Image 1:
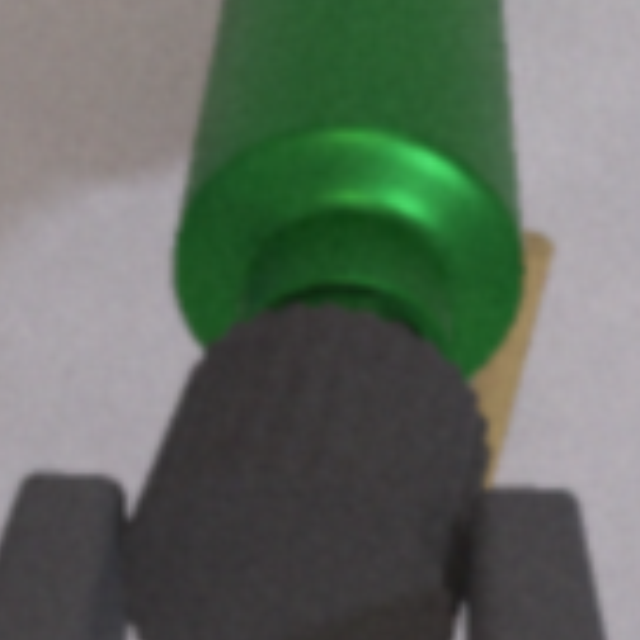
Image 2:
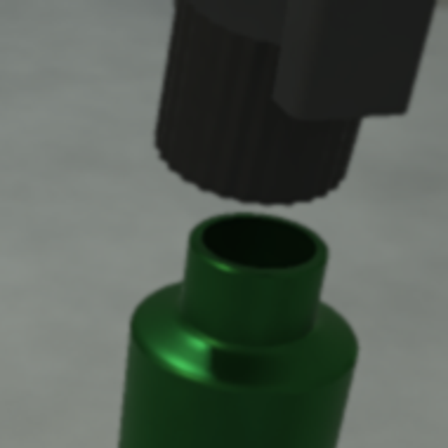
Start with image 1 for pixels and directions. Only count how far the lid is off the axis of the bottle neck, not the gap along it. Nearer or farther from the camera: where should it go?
farther
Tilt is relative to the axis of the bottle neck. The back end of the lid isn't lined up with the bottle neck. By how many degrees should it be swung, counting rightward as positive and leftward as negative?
+8°
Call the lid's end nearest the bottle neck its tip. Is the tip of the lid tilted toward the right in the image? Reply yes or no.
yes
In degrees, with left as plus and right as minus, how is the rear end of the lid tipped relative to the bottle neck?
+8°
